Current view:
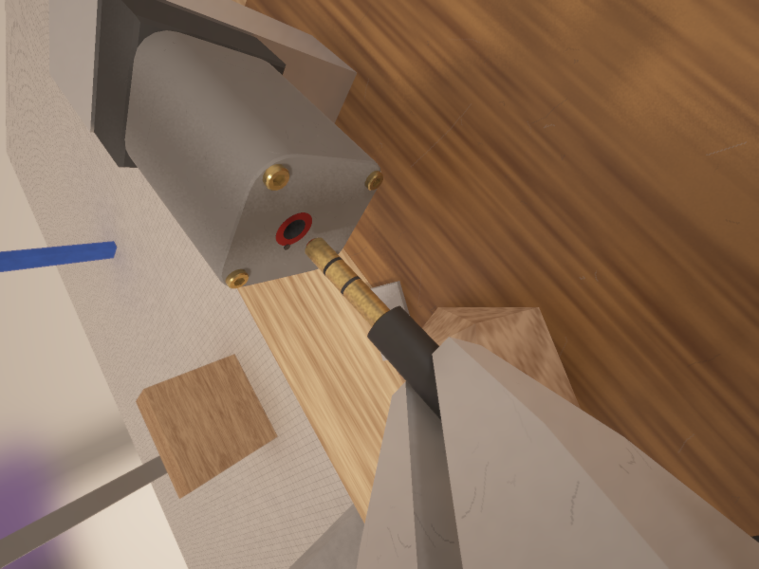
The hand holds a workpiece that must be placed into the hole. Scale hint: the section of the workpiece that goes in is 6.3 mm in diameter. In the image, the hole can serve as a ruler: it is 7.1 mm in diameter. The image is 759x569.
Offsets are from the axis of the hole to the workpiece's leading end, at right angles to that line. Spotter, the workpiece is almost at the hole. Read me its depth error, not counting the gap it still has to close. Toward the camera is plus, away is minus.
-2 mm
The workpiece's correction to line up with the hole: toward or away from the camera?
Toward
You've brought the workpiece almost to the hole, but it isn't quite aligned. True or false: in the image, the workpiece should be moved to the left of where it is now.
True
